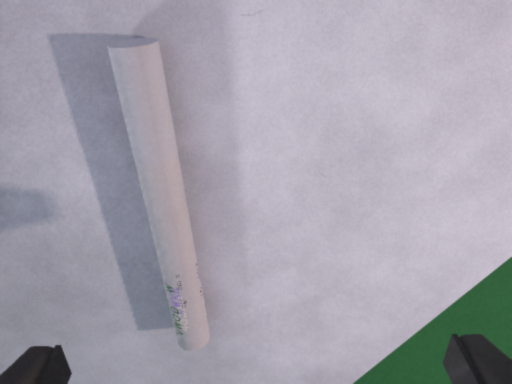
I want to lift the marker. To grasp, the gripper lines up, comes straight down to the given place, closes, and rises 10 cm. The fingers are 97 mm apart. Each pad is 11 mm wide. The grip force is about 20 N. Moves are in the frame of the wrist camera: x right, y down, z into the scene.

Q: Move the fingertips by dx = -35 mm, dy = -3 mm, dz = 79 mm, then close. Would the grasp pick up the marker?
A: Yes
